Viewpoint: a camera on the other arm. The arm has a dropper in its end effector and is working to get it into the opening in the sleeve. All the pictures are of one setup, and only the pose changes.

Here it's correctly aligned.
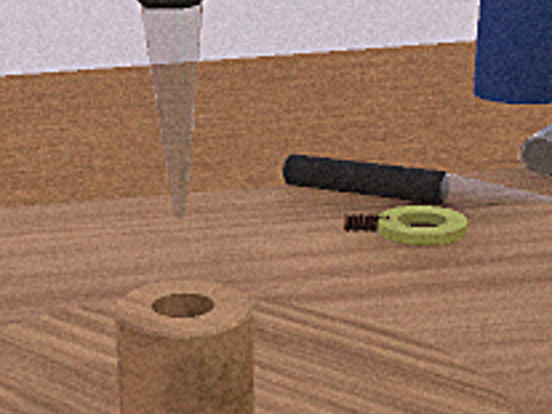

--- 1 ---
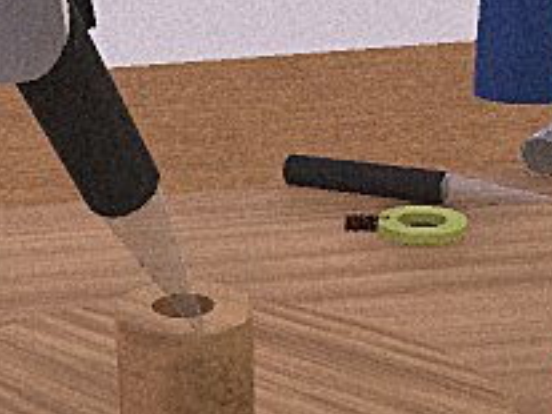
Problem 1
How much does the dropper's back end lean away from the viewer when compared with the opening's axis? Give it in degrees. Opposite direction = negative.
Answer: -31
